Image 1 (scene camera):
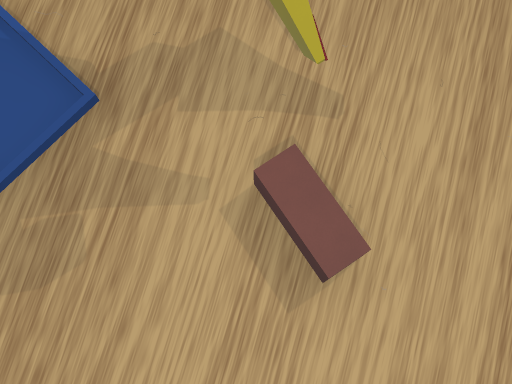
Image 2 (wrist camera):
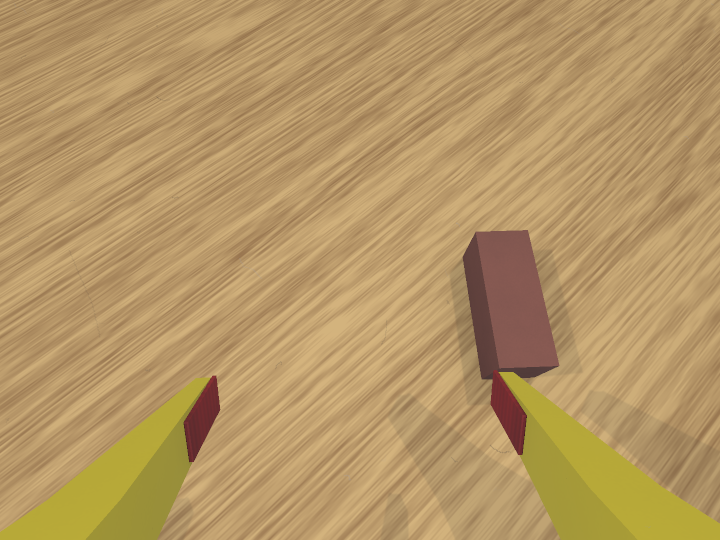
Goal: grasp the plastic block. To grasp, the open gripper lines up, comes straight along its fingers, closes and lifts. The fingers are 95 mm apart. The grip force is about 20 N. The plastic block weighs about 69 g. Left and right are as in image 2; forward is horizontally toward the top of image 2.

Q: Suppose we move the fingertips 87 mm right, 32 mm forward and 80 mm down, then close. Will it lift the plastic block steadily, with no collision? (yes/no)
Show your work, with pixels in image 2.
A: Open fingertips: [427, 354] and [598, 351]
Their height above the table: 12 mm
Way in: clear.
The fingers overlap it by 24 mm from their tips.
Width at the pads: 30 mm
Once gripped, the pads press on it head-on.
Weight: about 69 g
Center of mass: [504, 304]
The pads can hold that.
Answer: yes
